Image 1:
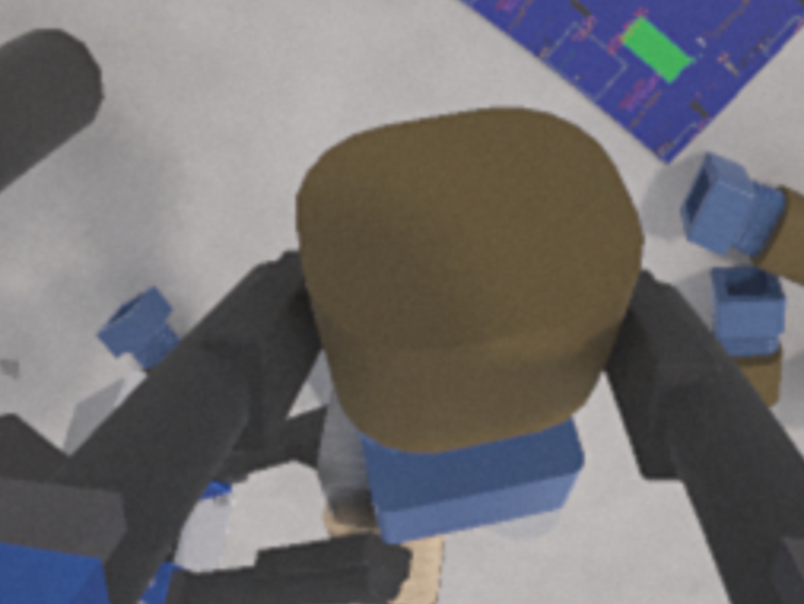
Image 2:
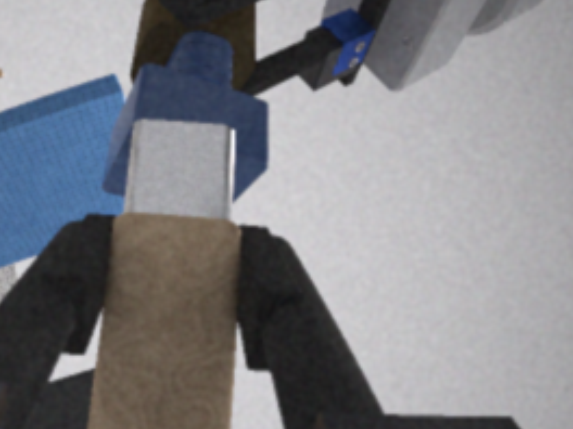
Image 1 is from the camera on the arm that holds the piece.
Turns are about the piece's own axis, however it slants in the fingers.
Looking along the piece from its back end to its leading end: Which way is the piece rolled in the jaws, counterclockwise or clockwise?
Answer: counterclockwise
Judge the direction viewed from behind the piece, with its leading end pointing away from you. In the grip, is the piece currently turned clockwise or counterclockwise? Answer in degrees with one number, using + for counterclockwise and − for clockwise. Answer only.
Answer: 16.4
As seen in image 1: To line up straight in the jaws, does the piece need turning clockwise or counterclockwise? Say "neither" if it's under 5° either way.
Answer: clockwise
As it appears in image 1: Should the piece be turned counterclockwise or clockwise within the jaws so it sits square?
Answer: clockwise
